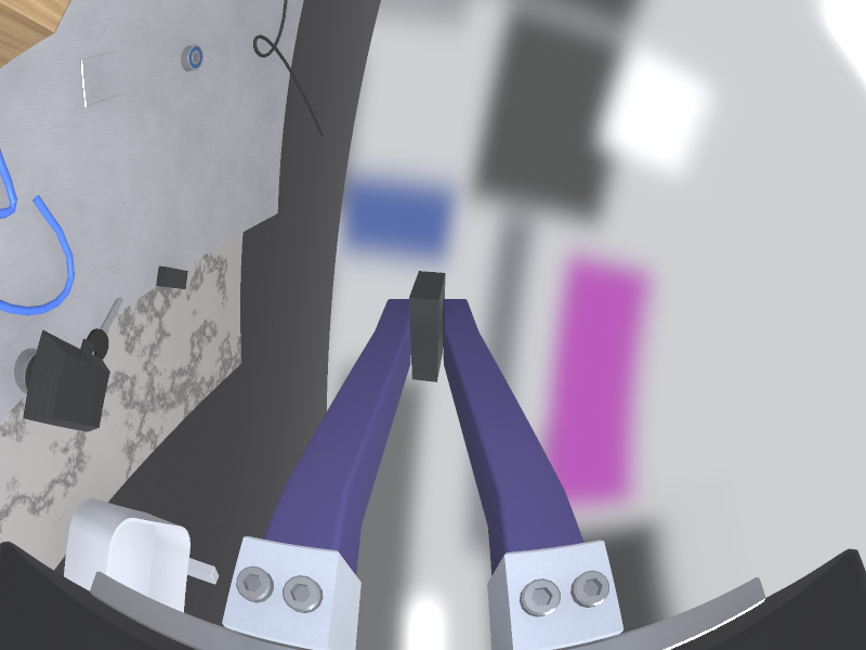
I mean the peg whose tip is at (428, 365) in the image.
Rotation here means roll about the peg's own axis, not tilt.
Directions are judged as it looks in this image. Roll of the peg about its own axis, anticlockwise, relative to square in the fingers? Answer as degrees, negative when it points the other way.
-8
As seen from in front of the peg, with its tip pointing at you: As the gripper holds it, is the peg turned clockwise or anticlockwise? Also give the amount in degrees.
8° anticlockwise
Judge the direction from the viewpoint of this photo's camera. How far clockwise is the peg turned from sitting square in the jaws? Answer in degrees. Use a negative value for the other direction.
+8
